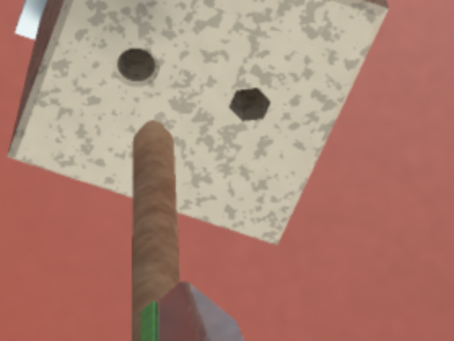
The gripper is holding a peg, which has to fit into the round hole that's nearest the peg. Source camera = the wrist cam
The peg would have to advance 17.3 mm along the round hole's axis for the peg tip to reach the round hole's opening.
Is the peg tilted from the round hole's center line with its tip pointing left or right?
Left

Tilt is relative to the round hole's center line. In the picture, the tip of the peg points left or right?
left

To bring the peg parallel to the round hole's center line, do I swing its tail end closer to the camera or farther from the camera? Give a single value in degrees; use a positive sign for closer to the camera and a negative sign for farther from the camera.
-3.4

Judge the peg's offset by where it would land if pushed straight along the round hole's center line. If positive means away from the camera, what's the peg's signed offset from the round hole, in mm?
-1.7 mm

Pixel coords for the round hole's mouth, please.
(136, 67)

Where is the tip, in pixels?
(153, 130)

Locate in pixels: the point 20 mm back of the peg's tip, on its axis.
(154, 222)

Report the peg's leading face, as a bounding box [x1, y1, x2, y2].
[142, 120, 164, 139]

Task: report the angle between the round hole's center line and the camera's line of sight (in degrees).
32.1

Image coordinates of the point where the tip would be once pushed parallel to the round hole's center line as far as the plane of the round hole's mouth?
(158, 59)
